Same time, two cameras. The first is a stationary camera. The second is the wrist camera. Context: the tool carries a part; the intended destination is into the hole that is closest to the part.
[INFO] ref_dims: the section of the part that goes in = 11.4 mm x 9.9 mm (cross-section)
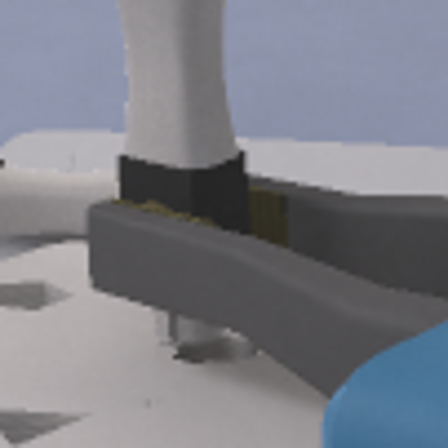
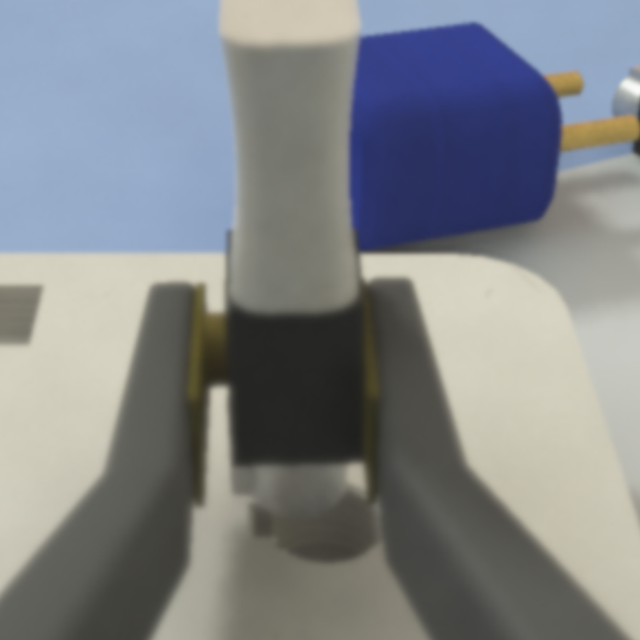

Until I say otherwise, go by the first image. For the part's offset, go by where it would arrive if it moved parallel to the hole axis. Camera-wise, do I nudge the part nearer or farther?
farther
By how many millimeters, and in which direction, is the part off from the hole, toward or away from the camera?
0.8 mm toward the camera
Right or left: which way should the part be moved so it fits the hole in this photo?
right
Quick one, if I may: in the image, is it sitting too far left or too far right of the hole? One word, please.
left
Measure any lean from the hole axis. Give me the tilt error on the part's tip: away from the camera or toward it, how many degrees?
Away from the camera, 2°
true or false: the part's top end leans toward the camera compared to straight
true
